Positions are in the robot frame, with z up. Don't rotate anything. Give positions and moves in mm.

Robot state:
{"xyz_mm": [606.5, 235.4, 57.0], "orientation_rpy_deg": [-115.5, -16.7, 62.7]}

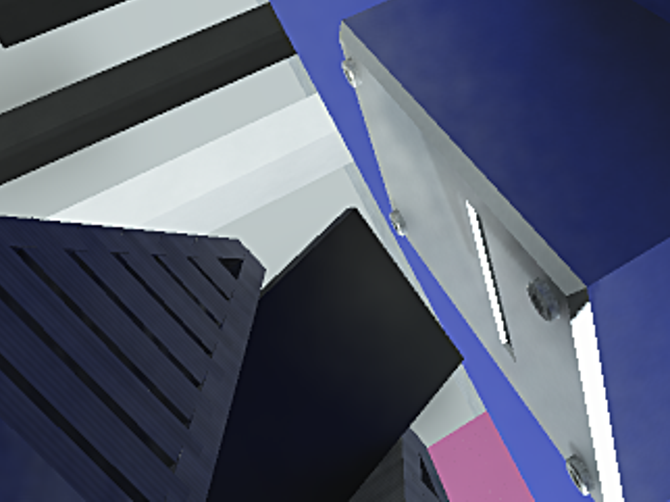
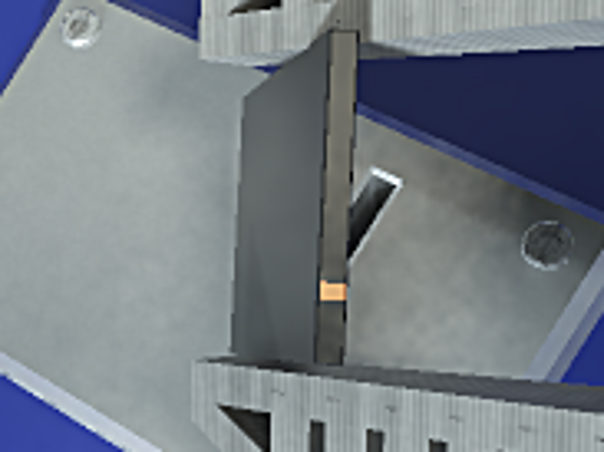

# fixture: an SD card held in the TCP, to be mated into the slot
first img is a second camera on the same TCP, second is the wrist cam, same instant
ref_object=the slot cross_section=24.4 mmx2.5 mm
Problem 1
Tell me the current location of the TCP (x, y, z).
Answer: [606.5, 235.4, 57.0]

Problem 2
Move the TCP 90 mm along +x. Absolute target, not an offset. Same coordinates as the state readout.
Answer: [696.5, 235.4, 57.0]
